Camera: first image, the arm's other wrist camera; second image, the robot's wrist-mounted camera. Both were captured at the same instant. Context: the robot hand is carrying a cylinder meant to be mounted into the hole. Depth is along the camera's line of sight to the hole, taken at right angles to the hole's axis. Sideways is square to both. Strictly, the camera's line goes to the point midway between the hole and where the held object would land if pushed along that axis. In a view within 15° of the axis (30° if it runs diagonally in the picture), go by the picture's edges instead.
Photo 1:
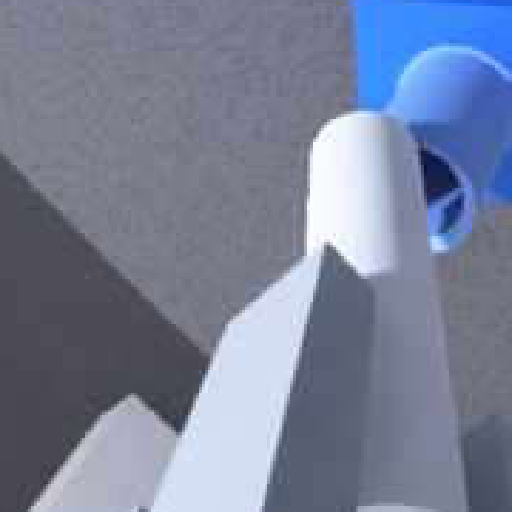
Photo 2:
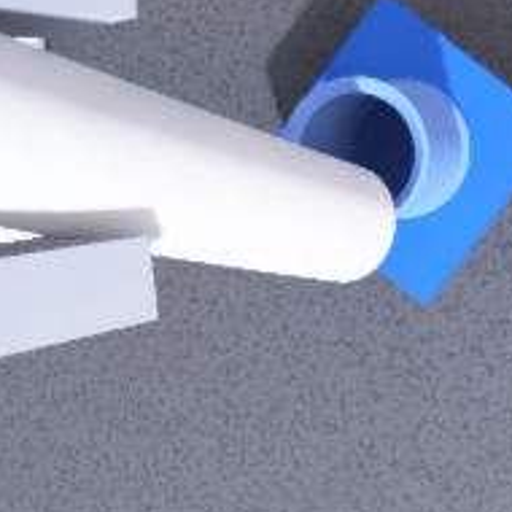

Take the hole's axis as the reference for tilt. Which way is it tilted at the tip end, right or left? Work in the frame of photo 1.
left
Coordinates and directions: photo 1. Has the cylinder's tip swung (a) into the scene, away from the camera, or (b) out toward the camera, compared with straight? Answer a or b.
a
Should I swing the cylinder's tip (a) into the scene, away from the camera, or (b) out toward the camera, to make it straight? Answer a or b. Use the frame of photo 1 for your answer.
b
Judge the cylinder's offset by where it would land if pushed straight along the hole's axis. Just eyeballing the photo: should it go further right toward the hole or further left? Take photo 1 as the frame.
It should go further right.
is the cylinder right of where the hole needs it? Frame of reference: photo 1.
no
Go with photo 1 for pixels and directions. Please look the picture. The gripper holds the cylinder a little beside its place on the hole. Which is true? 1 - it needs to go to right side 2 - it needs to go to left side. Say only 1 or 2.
1
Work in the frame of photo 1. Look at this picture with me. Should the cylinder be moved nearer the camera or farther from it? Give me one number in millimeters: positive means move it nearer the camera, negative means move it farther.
-6.1 mm
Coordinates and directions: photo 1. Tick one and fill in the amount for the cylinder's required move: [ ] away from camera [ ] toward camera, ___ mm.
Away from camera, 6.1 mm
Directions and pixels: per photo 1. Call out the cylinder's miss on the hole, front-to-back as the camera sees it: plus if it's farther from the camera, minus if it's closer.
-6.1 mm
